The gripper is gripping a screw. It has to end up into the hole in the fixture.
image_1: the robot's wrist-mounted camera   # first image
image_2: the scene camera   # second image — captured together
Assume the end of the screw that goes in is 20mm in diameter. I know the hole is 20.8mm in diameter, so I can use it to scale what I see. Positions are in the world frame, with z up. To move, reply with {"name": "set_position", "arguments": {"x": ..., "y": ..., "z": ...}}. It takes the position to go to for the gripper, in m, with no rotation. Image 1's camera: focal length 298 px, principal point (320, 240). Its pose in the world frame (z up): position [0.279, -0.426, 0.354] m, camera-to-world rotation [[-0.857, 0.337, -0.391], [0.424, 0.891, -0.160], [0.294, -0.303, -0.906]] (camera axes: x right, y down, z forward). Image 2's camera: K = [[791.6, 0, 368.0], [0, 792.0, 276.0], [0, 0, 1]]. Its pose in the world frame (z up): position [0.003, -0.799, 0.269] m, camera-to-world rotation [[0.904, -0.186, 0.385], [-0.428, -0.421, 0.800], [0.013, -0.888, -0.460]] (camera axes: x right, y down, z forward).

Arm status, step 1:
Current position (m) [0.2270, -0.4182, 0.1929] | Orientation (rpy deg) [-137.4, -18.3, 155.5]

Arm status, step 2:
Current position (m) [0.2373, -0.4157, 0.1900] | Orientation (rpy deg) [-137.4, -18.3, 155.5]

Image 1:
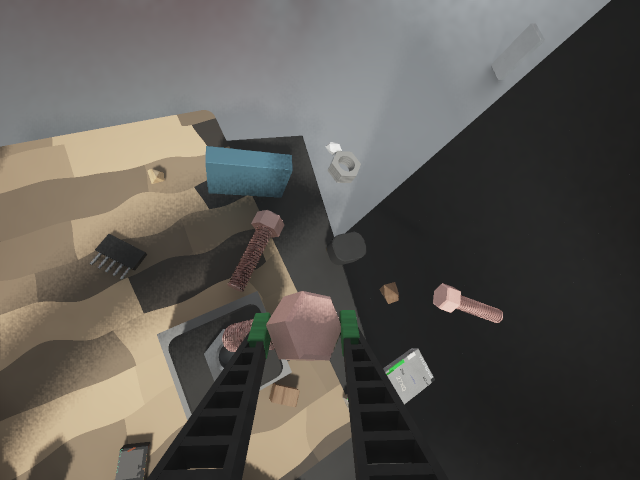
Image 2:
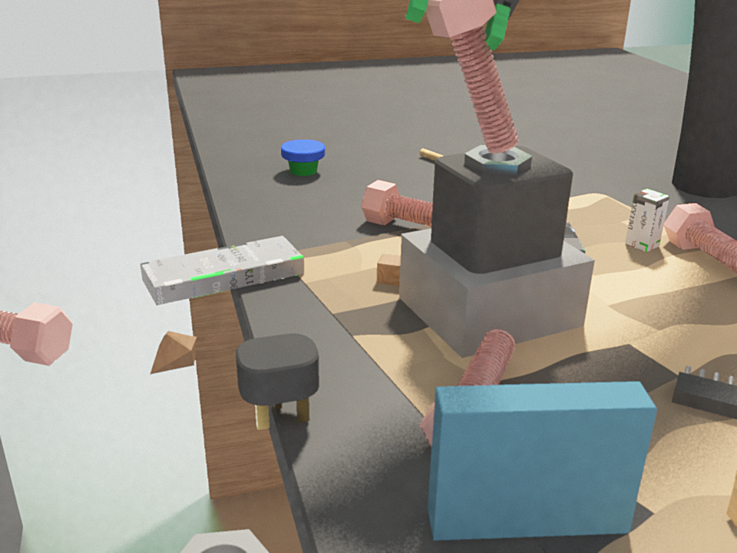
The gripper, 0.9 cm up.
{"name": "set_position", "arguments": {"x": 0.2373, "y": -0.4157, "z": 0.1990}}

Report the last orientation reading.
[-137.4, -18.3, 155.5]

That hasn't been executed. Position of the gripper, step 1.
[0.2270, -0.4182, 0.1929]
